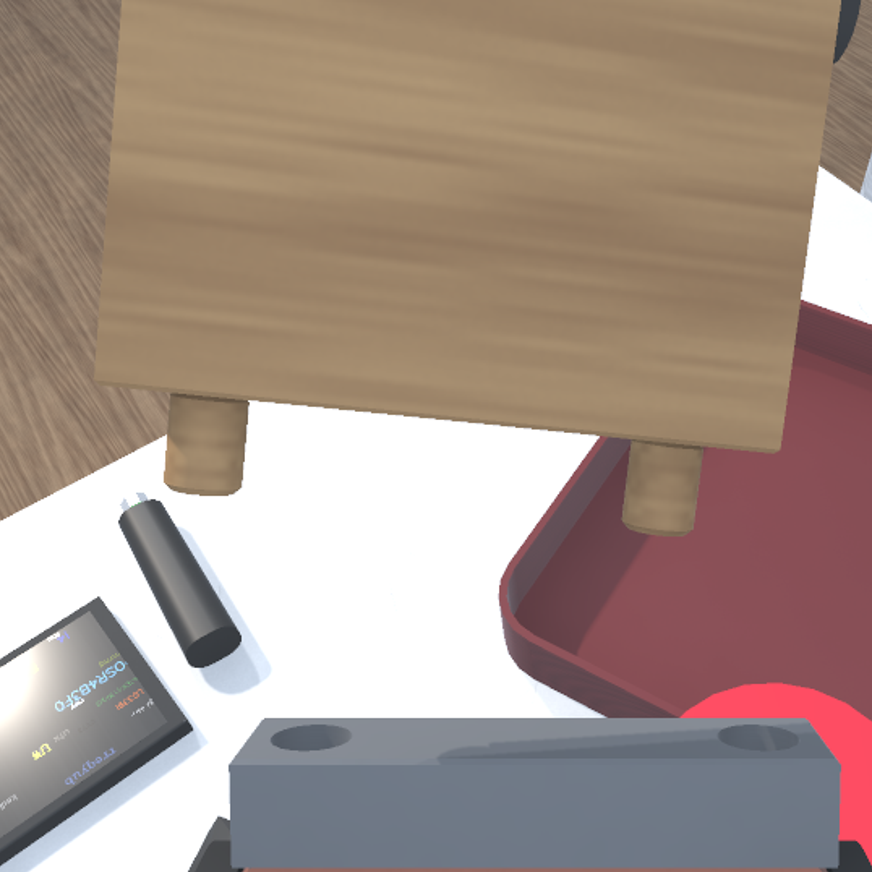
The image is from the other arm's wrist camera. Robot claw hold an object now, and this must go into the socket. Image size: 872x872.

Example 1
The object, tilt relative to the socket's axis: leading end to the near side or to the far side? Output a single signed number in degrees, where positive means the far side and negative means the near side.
1
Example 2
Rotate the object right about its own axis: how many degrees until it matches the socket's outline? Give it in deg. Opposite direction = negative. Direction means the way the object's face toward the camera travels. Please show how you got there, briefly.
Across its leading end, its midline runs from (164, 487) to (689, 533)
Matched to the socket, that would run from (174, 482) to (697, 540)
So it's rolled about 9° right
=> -9
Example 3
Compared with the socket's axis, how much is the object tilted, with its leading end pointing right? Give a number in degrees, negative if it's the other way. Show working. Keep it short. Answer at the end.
Leading end at (436, 511)
30 mm back along its center line: (472, 167)
If it were straight, that would be at (433, 165)
The difference has a component of 39.1 px right
At about 11.66 px/mm, that's 39.1 / 11.66 = 3.4 mm
Its rear end leans asin(3.4 / 30) = 7° that way, so its leading end points left
=> -7
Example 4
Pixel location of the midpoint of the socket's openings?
(534, 737)
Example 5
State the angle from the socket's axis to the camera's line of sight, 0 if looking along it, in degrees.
71
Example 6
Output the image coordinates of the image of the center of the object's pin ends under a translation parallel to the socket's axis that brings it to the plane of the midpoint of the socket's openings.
(438, 737)
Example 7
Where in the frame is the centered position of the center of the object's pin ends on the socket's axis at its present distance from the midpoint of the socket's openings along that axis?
(534, 511)
